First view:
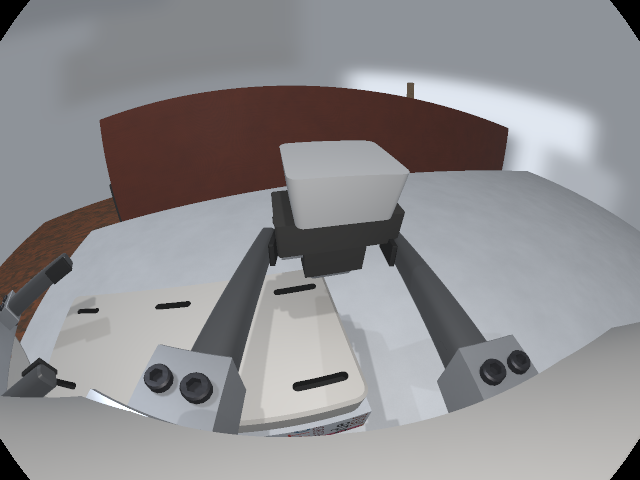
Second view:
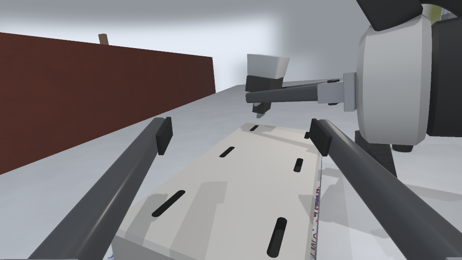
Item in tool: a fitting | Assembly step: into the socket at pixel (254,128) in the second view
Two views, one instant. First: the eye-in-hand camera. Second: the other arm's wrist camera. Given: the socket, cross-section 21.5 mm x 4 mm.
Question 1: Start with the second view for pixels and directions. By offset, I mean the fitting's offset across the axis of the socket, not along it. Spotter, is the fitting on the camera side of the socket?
No
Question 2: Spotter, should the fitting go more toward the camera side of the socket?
Yes
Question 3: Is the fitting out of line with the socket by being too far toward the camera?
No
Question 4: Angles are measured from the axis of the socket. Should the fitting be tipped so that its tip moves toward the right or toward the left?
Its tip should move toward the right.
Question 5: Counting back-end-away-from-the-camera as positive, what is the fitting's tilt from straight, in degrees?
-3 degrees
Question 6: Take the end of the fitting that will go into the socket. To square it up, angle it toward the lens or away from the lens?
Toward the lens
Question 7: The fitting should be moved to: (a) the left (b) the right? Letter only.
a
